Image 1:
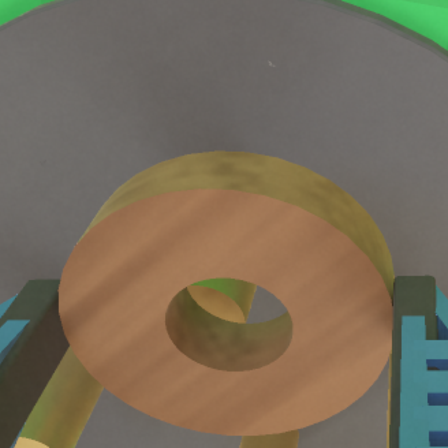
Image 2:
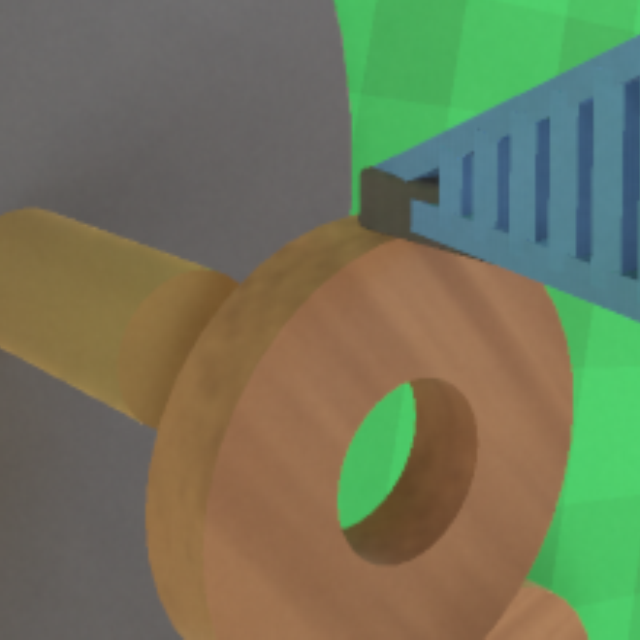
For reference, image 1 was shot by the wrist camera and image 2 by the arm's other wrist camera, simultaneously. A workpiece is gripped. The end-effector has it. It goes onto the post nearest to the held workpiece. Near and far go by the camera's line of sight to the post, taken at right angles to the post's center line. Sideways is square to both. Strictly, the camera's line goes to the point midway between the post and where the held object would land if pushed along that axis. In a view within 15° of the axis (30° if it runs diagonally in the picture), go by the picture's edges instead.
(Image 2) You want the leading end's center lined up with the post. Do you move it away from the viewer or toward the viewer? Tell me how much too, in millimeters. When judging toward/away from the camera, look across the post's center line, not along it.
toward, 18 mm
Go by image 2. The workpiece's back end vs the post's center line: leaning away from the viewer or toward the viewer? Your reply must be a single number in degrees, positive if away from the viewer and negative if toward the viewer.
1
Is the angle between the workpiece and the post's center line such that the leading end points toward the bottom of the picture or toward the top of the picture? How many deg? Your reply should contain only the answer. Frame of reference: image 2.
up, 1°
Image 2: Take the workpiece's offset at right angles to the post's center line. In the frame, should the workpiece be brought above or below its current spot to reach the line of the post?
Above
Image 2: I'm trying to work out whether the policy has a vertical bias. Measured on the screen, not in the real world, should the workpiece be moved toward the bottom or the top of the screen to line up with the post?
Top
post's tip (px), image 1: [199, 319]
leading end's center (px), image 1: [243, 280]
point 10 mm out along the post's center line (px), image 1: [182, 365]
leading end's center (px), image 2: [348, 441]
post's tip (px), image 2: [190, 350]
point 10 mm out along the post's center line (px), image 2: [248, 375]
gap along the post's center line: 6 mm
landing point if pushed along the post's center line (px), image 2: [311, 423]
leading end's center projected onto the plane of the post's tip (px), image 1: [252, 253]
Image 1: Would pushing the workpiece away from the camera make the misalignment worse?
No
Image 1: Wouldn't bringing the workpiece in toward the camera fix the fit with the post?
No
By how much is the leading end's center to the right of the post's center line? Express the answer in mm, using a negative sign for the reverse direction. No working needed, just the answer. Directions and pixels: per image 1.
5
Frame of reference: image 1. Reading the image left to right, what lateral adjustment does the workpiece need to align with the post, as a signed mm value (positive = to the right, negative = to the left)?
-5 mm
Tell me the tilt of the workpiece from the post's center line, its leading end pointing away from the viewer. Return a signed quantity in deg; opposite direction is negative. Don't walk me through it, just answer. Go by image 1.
1
